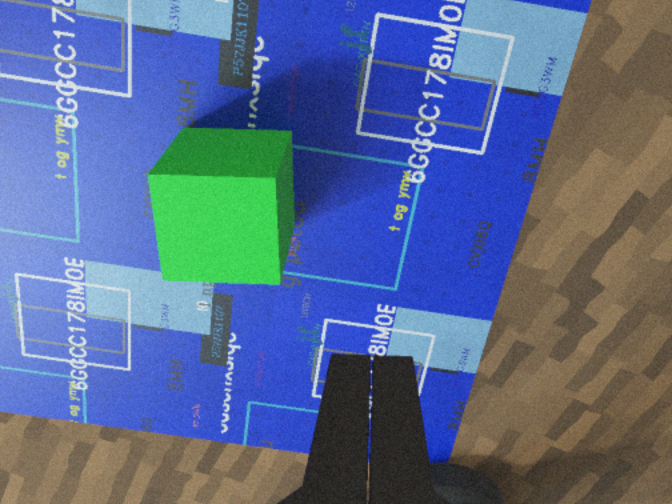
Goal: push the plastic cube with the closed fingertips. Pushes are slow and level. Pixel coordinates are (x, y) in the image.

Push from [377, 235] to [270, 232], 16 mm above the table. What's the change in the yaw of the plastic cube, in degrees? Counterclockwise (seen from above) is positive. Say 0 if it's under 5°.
-34
